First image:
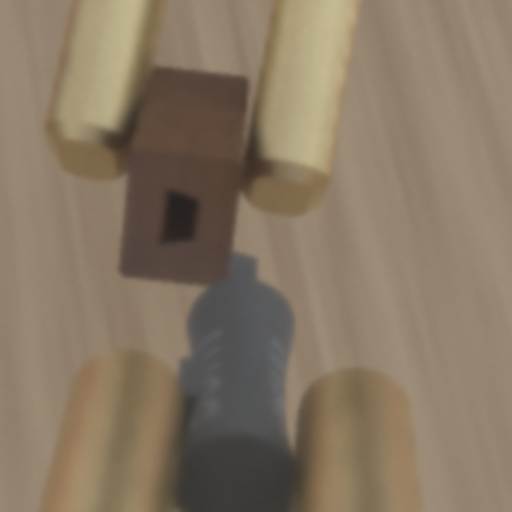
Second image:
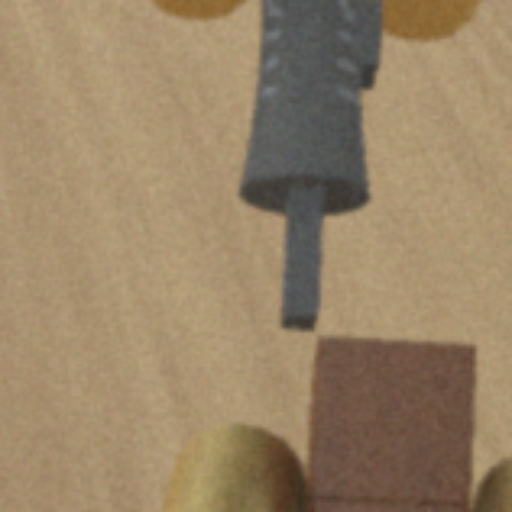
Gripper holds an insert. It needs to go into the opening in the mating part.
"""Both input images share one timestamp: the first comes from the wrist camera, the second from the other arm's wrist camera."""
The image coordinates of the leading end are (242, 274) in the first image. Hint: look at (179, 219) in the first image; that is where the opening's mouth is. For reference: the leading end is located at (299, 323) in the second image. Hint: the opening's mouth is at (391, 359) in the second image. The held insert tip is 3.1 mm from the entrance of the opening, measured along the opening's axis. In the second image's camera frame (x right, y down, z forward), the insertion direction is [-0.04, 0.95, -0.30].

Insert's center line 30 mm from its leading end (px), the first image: (237, 451)
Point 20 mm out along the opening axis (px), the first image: (165, 316)
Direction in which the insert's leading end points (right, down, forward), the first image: [0.01, -0.42, 0.91]
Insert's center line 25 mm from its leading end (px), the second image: (311, 23)
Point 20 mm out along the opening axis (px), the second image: (403, 106)
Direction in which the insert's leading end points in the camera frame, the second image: [-0.02, 0.95, -0.32]
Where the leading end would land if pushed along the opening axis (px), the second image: (296, 363)
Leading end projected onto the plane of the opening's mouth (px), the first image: (243, 259)
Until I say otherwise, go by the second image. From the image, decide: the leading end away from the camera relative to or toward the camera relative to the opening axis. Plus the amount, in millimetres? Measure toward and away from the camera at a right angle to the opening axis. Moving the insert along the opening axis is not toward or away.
Away, 3.4 mm
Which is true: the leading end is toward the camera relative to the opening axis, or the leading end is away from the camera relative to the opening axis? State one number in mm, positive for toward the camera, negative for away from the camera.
-3.4
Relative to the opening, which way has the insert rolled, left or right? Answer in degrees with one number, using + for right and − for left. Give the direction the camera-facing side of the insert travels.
3
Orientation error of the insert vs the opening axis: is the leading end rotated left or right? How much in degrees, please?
Right, 1 degree
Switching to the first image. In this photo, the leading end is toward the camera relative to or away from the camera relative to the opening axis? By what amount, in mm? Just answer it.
Away, 3.7 mm
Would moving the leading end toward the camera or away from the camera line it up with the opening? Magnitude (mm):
Toward, 3.7 mm
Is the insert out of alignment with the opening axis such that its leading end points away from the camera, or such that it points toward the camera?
Toward
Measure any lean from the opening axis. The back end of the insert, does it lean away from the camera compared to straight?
Yes
